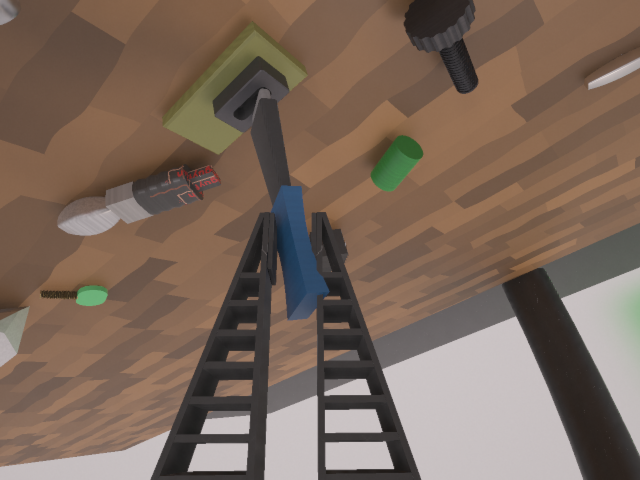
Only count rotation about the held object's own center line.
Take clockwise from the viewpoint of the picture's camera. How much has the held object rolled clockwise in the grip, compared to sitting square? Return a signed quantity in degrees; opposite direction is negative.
19.3
